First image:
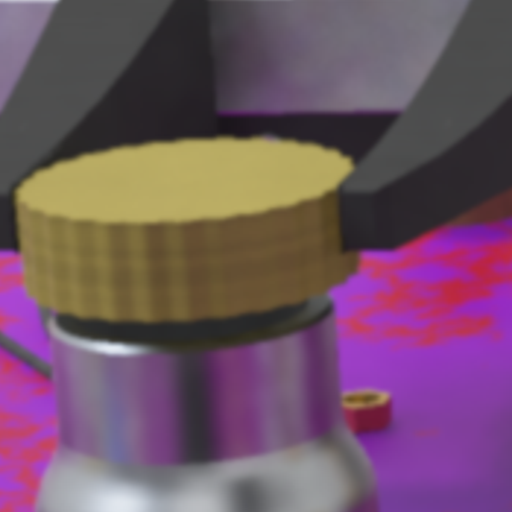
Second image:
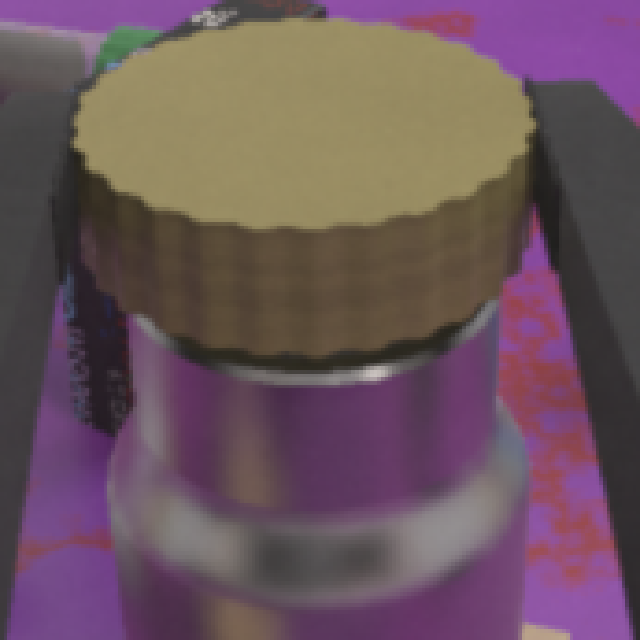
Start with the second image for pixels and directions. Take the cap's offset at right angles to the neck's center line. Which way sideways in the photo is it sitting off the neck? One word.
left
